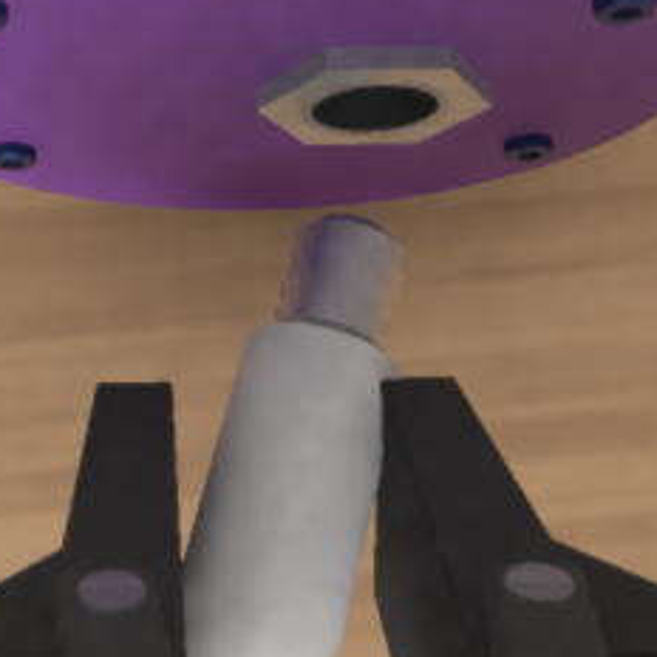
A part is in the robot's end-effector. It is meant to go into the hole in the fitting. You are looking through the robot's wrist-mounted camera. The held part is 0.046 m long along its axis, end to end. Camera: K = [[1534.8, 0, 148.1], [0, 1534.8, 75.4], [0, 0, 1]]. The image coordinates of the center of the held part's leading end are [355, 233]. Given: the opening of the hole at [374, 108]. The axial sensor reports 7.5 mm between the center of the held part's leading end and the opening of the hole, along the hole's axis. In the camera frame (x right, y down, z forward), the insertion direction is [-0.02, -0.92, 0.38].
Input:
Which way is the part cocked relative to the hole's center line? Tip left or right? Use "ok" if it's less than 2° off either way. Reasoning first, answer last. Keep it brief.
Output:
Tip at [355, 233]
30 mm back along its center line: [282, 518]
If it were straight, that would be at [377, 542]
The difference has a component of 90.6 px left
At about 10.89 px/mm, that's 90.6 / 10.89 = 8.3 mm
Its tail end leans asin(8.3 / 30) = 16° that way, so its tip points right
Answer: Right

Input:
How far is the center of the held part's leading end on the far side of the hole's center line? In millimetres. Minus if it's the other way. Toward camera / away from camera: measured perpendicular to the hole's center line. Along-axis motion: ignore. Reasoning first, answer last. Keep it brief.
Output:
Tip at [355, 233], hole at [374, 108]
Gap along the axis ≈ 7.5 mm
Pushed straight in, it lands at [350, 163]
Its miss has a component of 52.5 px away from the camera
Scale that way ≈ 3.47 px/mm
Offset = 52.5 / 3.47 = 15.1 mm
Answer: 15.1

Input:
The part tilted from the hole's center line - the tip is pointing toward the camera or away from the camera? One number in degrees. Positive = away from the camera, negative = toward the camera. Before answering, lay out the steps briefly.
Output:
If it were straight, the part would be seen about 74° from end-on
It's seen about 63° from end-on
Its tail end leans 74 - 63 = 11° toward the camera, so its tip points away from the camera
Answer: 11
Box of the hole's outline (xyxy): [310, 84, 439, 131]
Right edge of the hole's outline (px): [439, 104]
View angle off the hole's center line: 69°
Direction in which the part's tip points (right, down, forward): [0.29, -0.82, 0.50]
